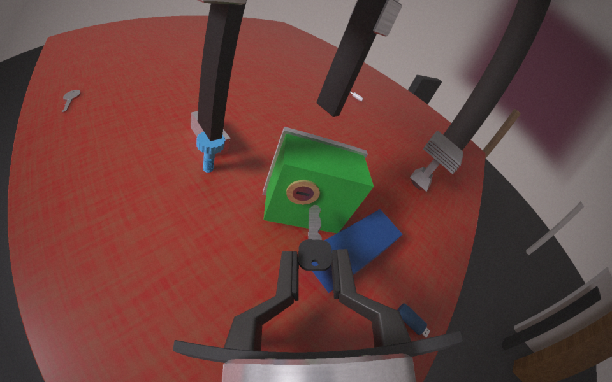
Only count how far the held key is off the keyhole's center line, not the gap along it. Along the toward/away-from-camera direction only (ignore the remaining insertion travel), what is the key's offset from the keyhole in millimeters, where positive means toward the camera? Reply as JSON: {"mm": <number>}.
{"mm": -1}
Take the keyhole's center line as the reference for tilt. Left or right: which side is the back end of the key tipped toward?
Left
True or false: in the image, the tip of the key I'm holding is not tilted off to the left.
True
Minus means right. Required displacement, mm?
8 mm
